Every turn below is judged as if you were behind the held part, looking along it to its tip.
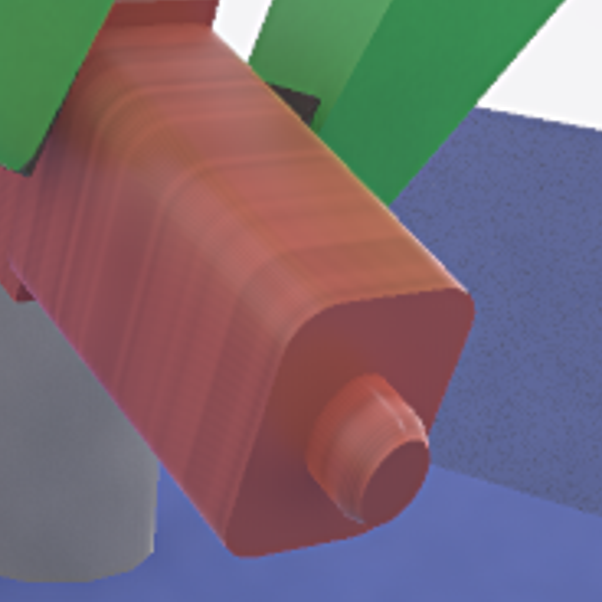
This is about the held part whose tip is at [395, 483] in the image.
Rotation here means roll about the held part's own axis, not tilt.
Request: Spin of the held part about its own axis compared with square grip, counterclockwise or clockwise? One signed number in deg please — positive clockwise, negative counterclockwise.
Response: 29
